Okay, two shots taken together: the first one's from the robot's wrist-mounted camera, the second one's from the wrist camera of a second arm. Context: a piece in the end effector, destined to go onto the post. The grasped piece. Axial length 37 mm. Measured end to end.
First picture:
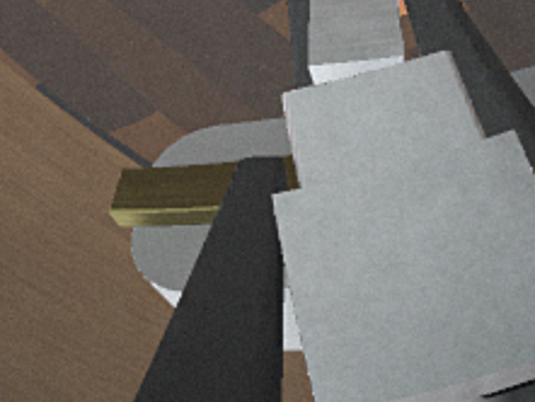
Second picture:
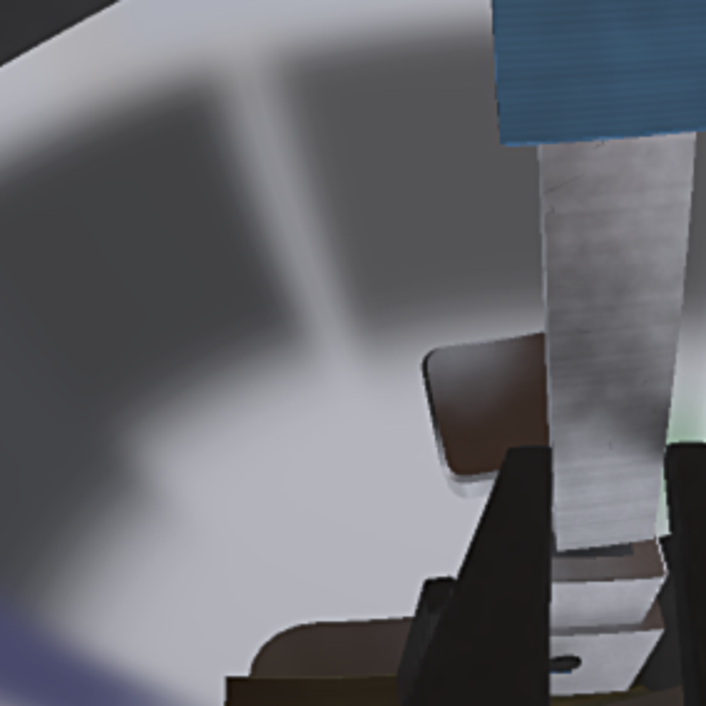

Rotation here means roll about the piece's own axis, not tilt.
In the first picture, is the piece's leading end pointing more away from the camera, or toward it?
Away

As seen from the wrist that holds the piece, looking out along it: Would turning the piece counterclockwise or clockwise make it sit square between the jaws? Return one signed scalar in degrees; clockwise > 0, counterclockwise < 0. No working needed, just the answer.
+6.5
